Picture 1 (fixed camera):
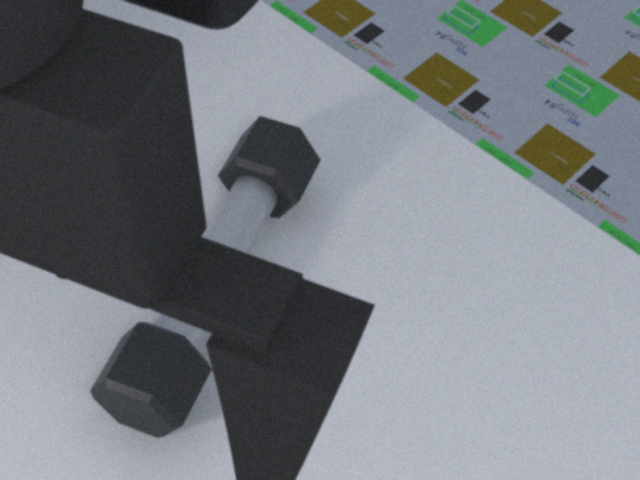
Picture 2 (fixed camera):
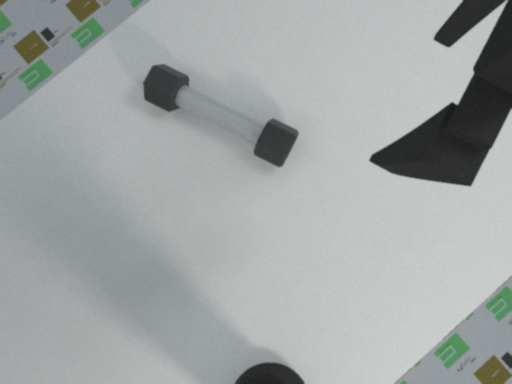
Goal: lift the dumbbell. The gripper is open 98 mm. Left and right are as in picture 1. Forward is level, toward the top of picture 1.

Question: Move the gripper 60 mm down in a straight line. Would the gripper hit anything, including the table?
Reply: No.
